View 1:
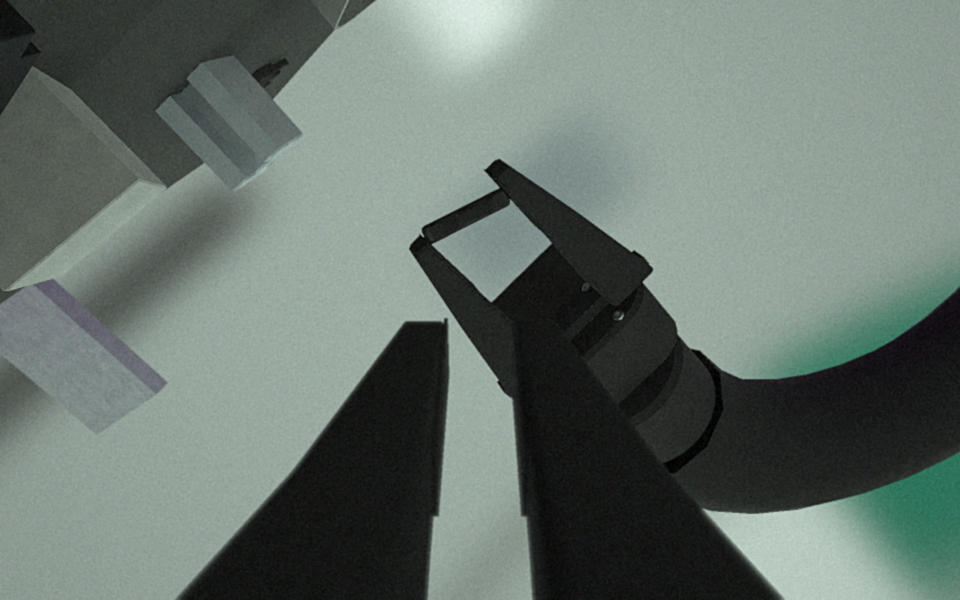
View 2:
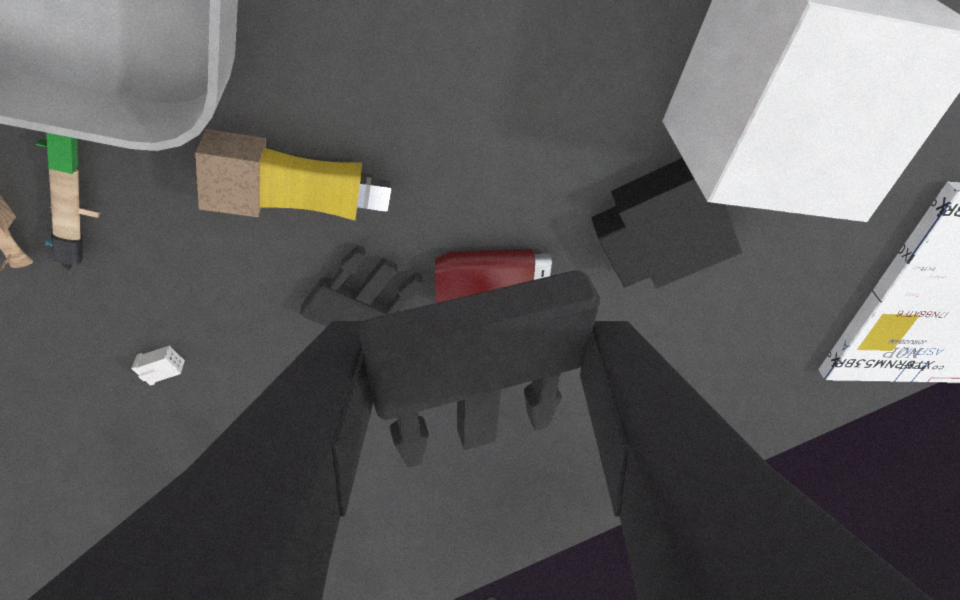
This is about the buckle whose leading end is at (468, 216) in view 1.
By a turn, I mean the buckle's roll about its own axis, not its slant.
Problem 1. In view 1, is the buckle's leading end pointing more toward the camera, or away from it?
Toward

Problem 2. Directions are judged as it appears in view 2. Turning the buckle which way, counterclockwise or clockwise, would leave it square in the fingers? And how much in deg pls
18.2 deg clockwise

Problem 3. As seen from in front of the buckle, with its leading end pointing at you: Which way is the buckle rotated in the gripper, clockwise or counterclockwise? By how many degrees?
18.2 deg clockwise

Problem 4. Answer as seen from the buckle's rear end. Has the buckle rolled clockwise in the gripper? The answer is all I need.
No

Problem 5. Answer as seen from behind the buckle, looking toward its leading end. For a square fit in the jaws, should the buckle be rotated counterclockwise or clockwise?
Clockwise
